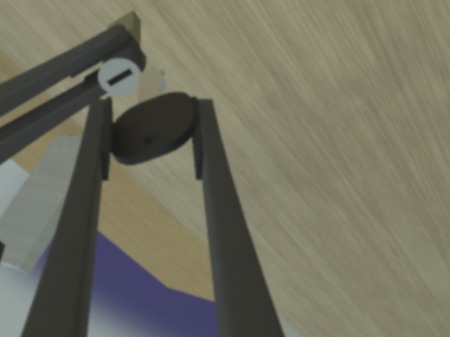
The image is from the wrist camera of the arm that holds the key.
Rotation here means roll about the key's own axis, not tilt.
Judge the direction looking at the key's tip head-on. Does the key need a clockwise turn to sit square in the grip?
No
